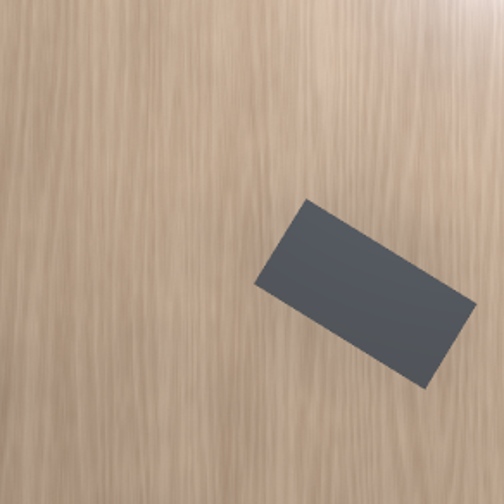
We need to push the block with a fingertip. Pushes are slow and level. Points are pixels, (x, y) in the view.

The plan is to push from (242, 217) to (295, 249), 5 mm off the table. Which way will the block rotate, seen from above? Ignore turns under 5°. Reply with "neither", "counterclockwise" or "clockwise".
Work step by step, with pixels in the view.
In the view, it goes mostly right.
The center of mass is at (361, 291).
The push's line passes through the center of mass.
Pushing right, through the center of mass, slides it with almost no turn.
Answer: neither
